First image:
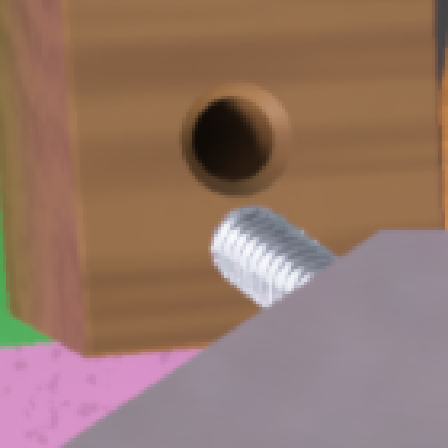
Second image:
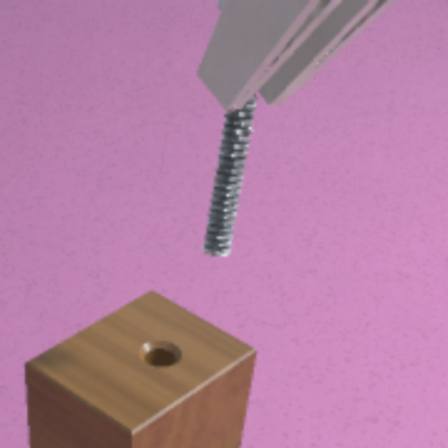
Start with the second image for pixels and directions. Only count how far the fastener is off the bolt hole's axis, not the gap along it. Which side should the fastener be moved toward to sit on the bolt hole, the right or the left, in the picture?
left

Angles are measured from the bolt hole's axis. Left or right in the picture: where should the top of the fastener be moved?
Left

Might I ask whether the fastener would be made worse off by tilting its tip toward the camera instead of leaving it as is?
Yes
